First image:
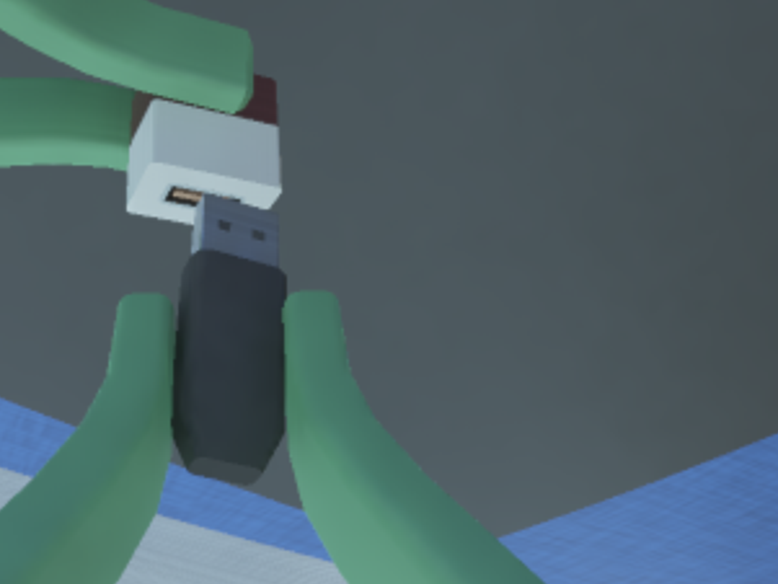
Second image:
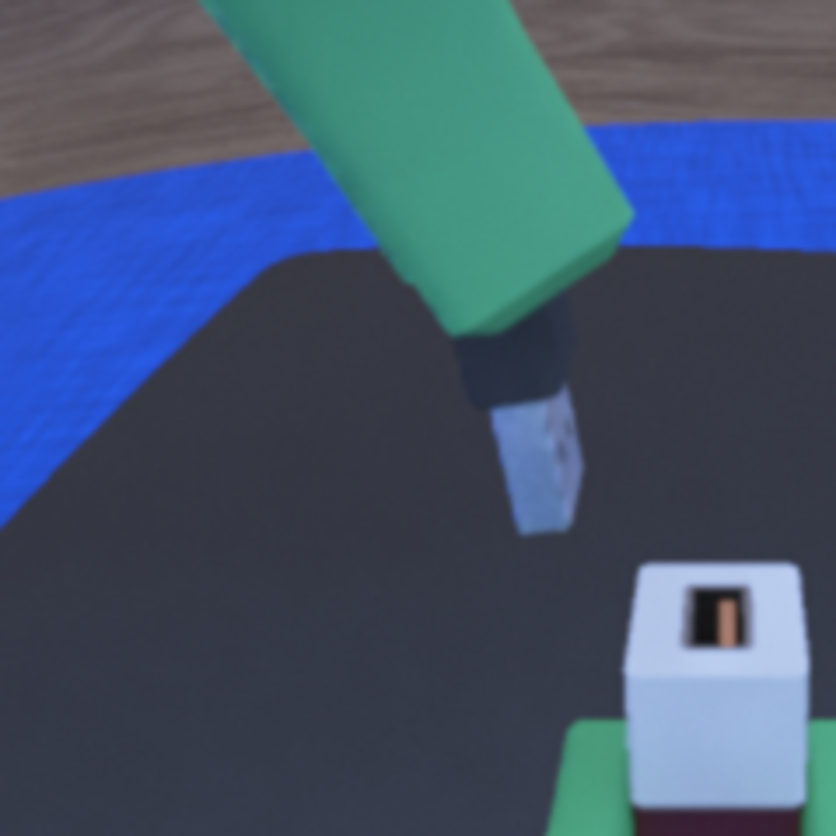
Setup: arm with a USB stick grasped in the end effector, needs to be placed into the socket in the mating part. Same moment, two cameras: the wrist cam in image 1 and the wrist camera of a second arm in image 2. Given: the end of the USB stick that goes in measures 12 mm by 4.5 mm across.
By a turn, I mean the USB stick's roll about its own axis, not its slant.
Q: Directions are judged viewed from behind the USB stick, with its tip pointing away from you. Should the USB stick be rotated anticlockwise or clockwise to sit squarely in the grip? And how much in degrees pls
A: 22 degrees anticlockwise

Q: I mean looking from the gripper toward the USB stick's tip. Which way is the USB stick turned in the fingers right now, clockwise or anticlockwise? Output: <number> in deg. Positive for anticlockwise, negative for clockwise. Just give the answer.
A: -22

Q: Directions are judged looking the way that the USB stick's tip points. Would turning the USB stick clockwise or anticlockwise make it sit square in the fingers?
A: Anticlockwise
